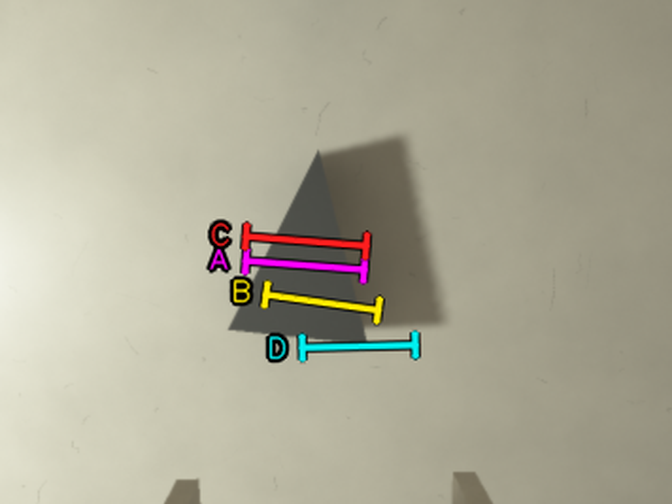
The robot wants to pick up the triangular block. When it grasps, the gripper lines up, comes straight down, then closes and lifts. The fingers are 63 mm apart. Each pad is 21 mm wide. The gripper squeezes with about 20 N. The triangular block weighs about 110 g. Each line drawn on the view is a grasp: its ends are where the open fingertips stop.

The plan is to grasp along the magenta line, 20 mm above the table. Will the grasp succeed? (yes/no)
yes
